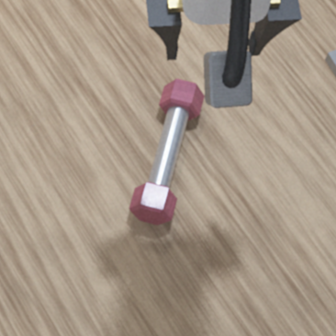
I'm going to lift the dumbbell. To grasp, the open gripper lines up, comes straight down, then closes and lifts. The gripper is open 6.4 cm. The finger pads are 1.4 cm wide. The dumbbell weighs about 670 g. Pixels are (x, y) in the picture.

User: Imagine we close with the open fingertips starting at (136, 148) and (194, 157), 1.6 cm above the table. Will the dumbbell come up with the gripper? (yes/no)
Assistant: yes
